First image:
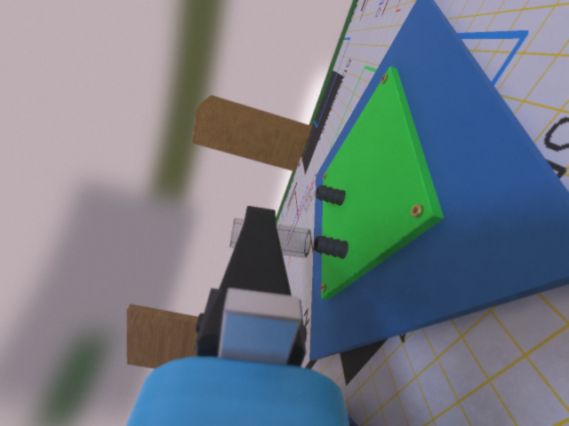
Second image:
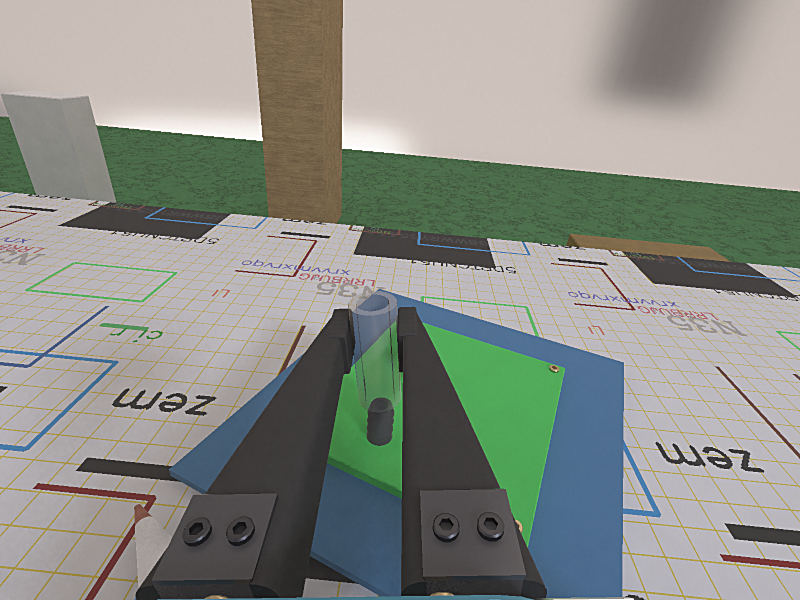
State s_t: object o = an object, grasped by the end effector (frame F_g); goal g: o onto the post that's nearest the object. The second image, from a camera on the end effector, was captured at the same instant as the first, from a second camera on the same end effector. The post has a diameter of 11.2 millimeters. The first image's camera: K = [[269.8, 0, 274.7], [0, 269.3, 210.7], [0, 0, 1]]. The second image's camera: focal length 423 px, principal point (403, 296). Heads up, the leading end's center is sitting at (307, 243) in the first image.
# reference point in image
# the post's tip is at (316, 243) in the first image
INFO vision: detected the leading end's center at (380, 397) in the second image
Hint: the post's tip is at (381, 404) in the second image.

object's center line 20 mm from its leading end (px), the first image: (273, 238)
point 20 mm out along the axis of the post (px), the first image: (283, 235)
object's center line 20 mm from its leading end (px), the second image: (376, 357)
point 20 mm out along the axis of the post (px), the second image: (384, 366)
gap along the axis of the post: 5.2 mm
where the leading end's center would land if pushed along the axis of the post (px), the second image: (379, 406)
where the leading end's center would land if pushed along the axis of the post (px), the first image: (316, 245)
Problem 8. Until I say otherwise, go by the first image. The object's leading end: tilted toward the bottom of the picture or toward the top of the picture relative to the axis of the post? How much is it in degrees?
5° up
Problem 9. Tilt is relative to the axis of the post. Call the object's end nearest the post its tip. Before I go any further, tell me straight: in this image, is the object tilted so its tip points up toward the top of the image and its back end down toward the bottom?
Yes
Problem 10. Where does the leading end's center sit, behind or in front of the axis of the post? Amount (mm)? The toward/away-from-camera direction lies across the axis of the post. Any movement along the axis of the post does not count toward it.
0.6 mm in front
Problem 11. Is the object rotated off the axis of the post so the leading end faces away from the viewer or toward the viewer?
toward
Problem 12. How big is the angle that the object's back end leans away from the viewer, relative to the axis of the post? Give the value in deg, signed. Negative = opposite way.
4
